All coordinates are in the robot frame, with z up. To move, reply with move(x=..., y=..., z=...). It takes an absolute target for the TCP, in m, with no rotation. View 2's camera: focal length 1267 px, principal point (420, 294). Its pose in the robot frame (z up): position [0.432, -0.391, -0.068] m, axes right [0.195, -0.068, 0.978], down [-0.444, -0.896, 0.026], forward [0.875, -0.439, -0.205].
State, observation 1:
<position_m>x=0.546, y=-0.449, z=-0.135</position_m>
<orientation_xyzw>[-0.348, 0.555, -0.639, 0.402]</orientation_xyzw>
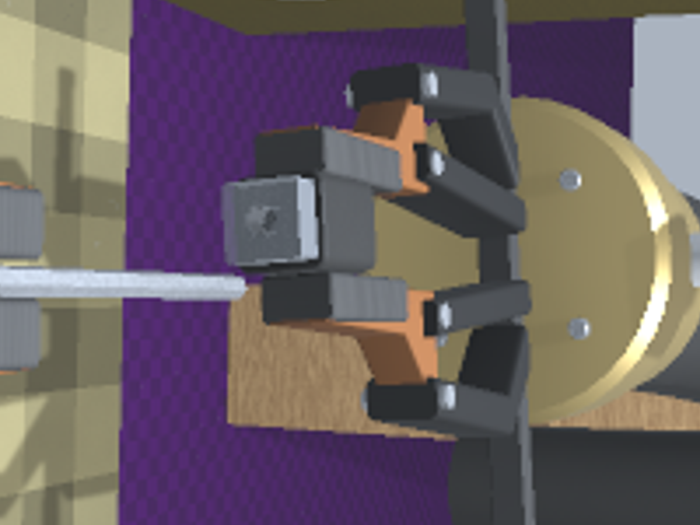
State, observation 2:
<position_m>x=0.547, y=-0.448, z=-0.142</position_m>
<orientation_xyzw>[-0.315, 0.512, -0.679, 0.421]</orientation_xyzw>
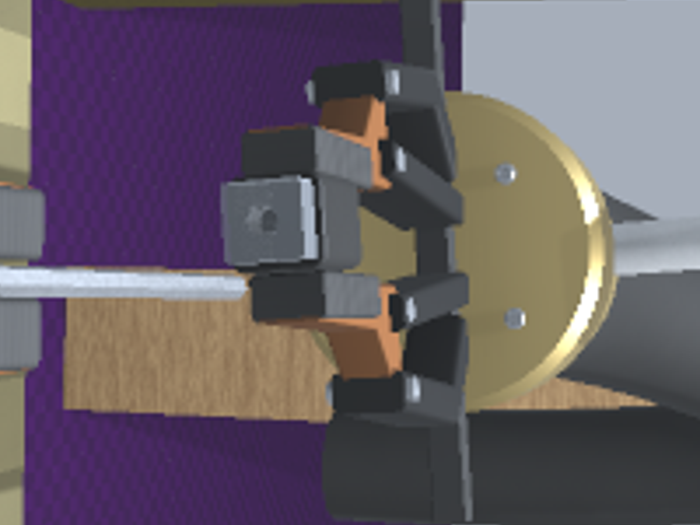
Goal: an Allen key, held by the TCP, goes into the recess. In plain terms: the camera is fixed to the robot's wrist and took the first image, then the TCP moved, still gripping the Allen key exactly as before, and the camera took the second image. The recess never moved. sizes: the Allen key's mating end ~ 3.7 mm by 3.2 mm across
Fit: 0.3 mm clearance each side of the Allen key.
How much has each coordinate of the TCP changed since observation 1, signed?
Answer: x=0.001, y=0.001, z=-0.007
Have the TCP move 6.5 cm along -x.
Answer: move(x=0.482, y=-0.448, z=-0.142)
